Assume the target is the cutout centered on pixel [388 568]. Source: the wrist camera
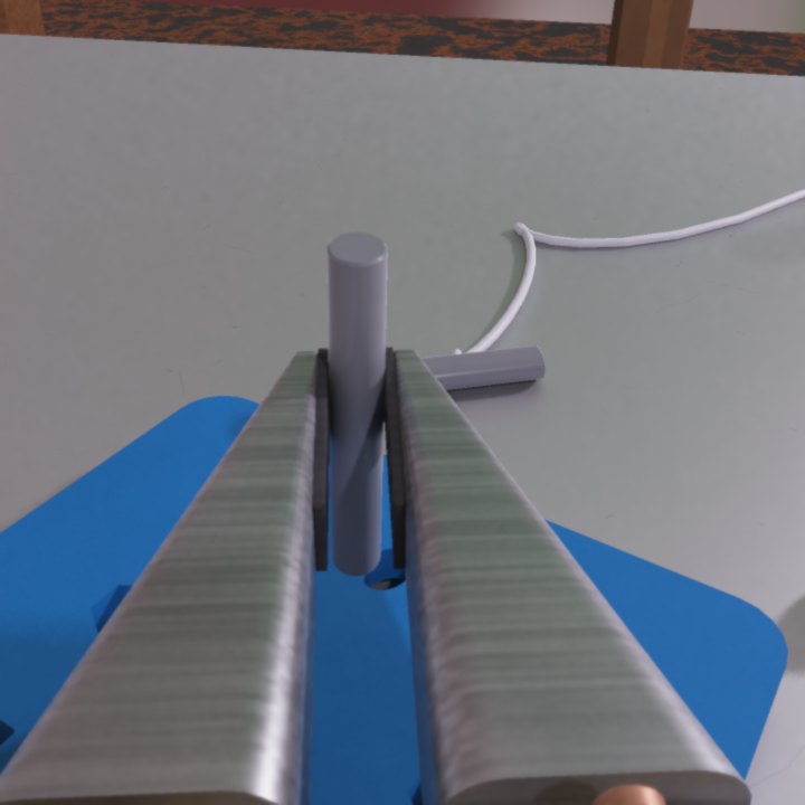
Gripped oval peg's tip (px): (355, 554)
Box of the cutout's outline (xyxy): [361, 548, 413, 590]
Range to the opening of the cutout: 16.4 cm
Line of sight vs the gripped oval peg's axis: 48°
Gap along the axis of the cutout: 16 mm
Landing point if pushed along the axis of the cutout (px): (357, 625)
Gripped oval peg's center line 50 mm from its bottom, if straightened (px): (349, 255)
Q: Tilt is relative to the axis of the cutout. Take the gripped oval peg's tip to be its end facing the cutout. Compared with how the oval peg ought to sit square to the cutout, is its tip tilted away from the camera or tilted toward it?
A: Toward it
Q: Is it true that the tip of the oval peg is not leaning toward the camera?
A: No
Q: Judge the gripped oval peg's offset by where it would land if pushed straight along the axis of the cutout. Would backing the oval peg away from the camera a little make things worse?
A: No
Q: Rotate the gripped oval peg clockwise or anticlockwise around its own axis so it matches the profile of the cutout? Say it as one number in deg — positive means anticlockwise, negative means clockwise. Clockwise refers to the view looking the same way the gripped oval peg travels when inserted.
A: -35
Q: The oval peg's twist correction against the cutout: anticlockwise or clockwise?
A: The twist correction is clockwise.
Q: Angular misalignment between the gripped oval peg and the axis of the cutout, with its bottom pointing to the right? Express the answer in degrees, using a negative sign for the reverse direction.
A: -1
